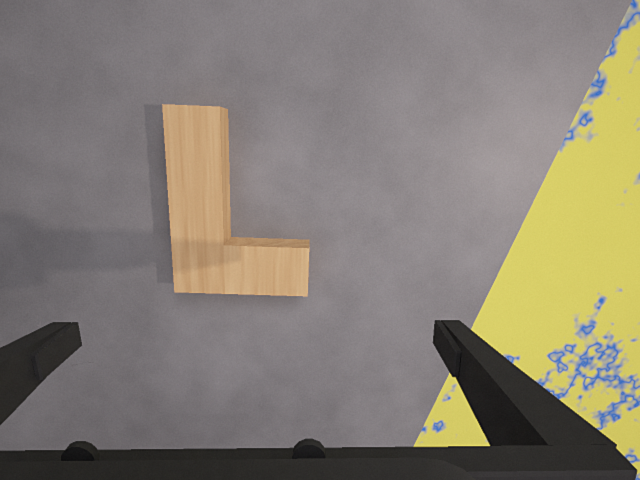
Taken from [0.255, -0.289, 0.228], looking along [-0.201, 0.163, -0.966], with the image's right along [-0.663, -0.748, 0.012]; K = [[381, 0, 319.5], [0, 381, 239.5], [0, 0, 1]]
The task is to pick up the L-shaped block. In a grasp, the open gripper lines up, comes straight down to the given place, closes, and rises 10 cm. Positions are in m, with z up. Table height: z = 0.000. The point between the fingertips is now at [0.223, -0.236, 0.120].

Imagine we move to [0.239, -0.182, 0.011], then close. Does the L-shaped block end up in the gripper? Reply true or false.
false

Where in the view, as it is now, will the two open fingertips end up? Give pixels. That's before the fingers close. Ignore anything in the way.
[108, 280] and [291, 279]
